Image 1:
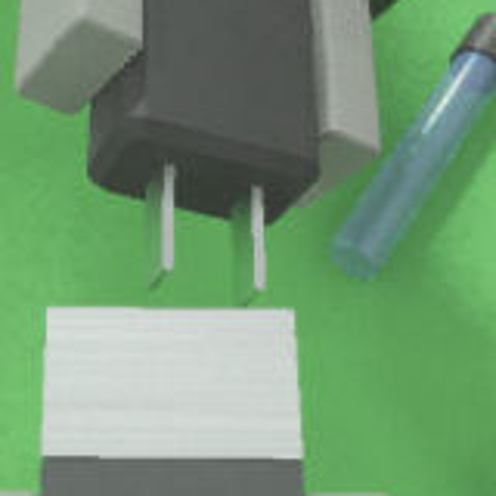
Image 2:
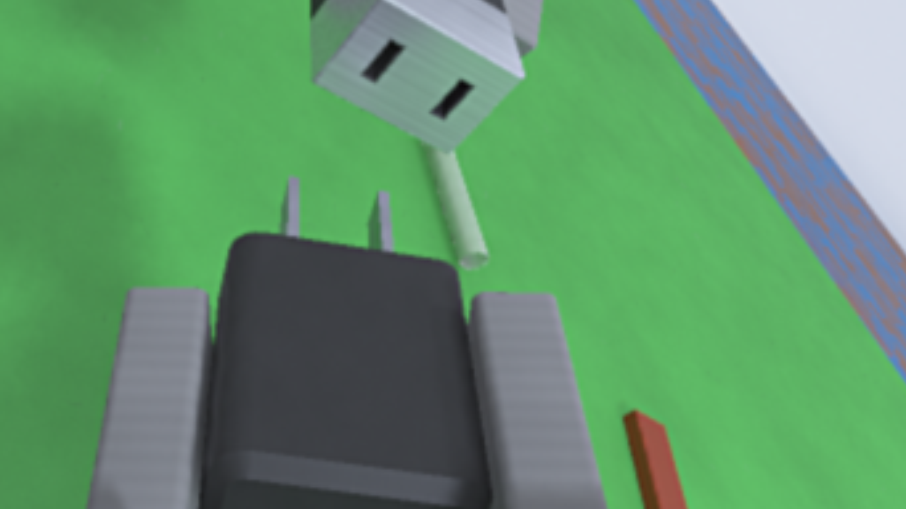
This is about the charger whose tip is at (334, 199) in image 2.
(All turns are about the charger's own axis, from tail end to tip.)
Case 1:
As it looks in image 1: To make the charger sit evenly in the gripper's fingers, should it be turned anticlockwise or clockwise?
clockwise
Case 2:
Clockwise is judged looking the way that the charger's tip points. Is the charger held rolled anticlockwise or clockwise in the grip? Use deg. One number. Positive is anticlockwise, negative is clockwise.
-11.2
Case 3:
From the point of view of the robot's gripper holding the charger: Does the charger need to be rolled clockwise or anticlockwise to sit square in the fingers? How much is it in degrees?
anticlockwise, 11.2 deg
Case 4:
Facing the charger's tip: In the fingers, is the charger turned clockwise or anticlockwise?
anticlockwise
